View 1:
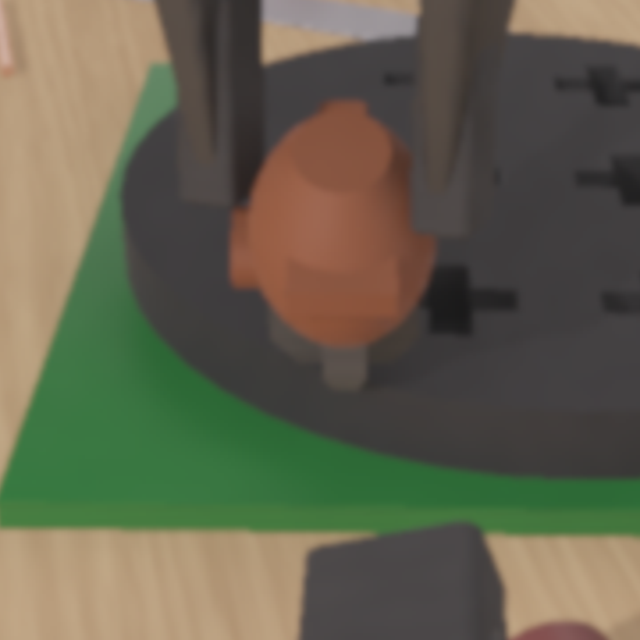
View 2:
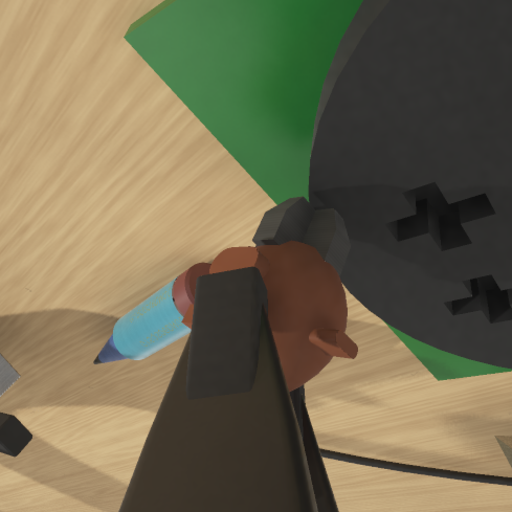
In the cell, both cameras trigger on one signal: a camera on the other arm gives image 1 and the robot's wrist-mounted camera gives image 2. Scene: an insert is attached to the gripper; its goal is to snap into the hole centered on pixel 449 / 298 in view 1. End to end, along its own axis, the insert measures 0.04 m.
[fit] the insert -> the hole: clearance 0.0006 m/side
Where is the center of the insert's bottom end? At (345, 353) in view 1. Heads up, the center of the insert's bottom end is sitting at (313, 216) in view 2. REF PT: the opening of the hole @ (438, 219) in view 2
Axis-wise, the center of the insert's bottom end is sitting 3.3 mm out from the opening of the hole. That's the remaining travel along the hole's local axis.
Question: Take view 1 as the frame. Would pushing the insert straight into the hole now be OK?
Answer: No. Tilt the insert's back end 16.9° away from the camera, pivoting on its tip. Shift the insert 16.1 mm right and 23.0 mm away from the camera. Then slide it straight in.
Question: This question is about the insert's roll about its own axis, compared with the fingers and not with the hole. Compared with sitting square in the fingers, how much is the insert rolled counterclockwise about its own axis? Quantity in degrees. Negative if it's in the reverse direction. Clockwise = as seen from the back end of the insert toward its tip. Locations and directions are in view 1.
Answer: +19.6
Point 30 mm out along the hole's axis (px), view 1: (457, 130)
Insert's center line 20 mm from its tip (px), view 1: (343, 259)
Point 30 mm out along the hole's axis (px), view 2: (449, 337)
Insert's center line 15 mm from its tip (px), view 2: (290, 271)
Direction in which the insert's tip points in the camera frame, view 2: [0.38, -0.81, 0.45]
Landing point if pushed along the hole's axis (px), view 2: (314, 205)
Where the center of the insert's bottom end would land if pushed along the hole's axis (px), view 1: (345, 371)
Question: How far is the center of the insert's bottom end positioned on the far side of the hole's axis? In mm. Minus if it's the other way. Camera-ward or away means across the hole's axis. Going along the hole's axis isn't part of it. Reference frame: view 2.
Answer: -4.7
